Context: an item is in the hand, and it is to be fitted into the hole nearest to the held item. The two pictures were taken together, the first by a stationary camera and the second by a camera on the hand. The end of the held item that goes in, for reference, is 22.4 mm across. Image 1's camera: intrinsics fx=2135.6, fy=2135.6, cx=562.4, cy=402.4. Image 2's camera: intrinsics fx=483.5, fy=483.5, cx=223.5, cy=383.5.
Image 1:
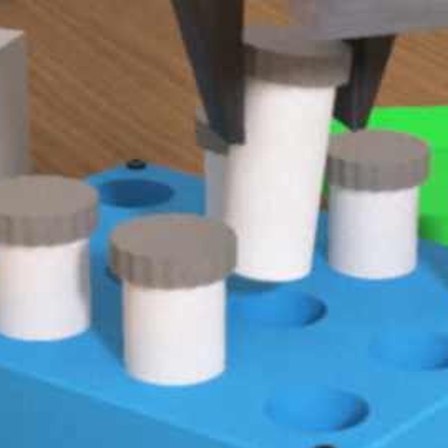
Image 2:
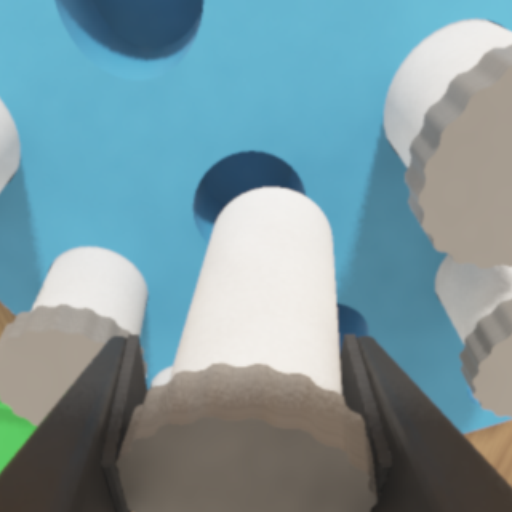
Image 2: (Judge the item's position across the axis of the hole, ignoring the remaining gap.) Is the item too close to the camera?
No.
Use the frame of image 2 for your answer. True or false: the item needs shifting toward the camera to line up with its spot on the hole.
True
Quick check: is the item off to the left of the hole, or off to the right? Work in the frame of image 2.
It's off to the right.
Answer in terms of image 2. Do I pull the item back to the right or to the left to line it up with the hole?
left
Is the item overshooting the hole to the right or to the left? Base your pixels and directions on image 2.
right
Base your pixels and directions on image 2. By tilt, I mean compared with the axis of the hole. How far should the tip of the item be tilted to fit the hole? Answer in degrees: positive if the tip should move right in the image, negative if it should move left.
-7°
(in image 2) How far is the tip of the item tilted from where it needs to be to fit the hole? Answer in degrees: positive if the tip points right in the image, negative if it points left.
+7°
